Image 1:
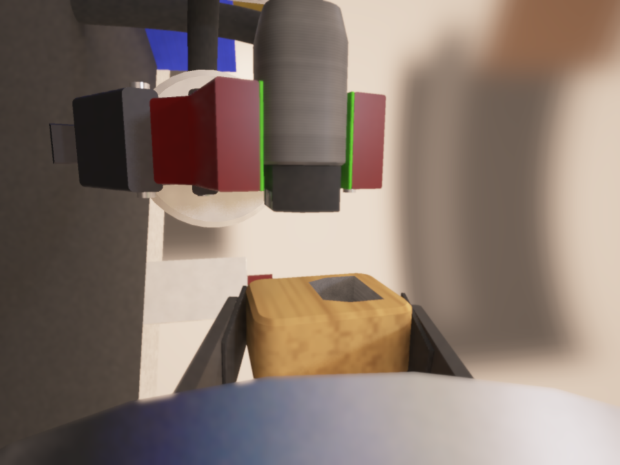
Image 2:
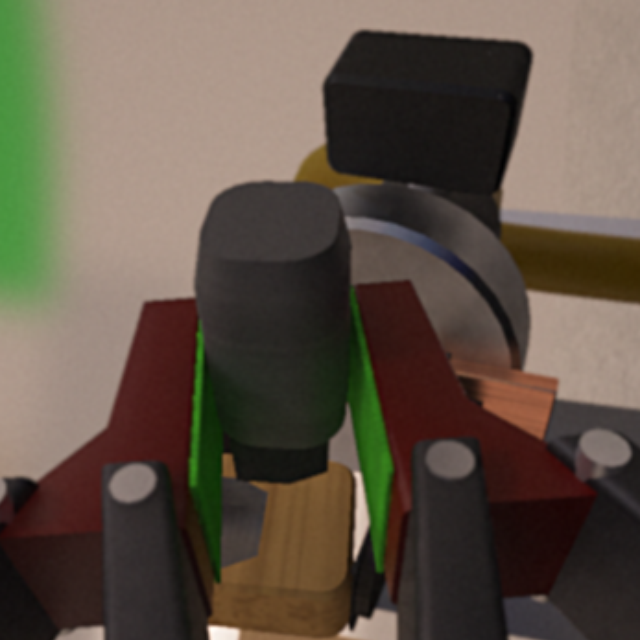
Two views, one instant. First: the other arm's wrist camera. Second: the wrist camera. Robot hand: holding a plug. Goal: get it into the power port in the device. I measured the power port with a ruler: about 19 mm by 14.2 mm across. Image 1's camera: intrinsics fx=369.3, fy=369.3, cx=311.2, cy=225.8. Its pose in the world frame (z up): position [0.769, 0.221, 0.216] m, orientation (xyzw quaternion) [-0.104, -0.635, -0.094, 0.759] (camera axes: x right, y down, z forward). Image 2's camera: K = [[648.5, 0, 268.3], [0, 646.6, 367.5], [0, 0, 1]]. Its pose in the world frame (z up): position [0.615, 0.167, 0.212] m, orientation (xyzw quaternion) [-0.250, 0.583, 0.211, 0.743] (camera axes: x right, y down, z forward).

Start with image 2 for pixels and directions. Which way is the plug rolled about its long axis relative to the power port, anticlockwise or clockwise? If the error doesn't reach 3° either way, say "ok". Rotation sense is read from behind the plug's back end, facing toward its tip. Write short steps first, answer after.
Across its tip, its midline runs from [246, 435] to [330, 440]
Matched to the power port, that would run from [246, 435] to [330, 440]
So it's rolled about 0°
Answer: ok
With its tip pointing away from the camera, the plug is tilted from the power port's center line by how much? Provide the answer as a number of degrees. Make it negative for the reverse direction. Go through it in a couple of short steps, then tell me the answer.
Tip at [288, 437]
30 mm back along its center line: [276, 288]
If it were straight, that would be at [276, 288]
The difference has a component of 0.0 px further from the camera
At about 4.76 px/mm, that's 0.0 / 4.76 = 0.0 mm
Its back end leans asin(0.0 / 30) = 0° that way
Answer: 0
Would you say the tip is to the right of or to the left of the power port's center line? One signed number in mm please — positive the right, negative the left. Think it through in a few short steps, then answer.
Tip at [288, 437], power port at [224, 519]
Gap along the axis ≈ 21.1 mm
Pushed straight in, it lands at [293, 511]
Its miss has a component of 69.5 px to the right
Scale that way ≈ 5.48 px/mm
Offset = 69.5 / 5.48 = 12.7 mm
Answer: 12.7
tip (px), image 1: [297, 207]
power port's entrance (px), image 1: [342, 288]
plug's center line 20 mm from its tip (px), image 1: [298, 116]
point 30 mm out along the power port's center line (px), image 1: [345, 168]
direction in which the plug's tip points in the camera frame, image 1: [-0.01, 0.99, 0.17]
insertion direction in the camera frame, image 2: [0.07, 0.72, 0.70]
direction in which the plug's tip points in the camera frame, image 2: [0.07, 0.72, 0.70]
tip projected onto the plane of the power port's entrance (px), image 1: [297, 296]
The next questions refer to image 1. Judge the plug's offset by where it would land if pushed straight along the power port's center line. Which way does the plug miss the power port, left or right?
left
